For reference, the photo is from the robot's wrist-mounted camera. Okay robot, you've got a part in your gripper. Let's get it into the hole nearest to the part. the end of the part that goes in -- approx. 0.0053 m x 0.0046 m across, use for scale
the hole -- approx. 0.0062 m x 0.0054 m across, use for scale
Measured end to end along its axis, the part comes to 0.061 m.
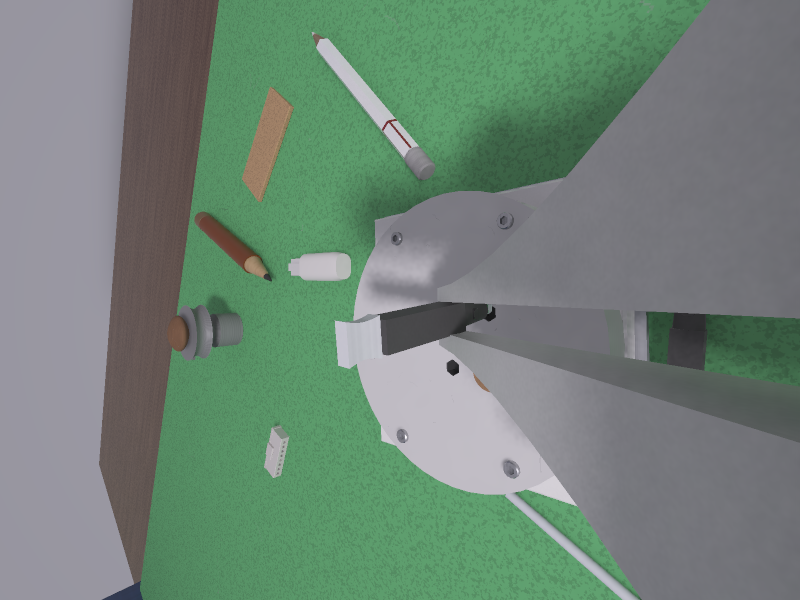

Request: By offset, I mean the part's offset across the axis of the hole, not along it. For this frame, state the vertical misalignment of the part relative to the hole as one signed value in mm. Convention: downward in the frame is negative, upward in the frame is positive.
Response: +2.0 mm

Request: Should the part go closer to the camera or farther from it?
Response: Farther

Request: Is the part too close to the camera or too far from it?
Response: Too close

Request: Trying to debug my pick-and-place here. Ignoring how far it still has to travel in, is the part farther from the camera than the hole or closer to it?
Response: Closer

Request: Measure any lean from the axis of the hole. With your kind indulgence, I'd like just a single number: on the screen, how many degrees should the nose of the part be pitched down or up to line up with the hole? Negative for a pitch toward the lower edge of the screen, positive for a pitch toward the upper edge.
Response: -5°

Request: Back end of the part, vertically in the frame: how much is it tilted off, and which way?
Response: 5°, down

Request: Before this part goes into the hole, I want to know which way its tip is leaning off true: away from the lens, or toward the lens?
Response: Toward the lens
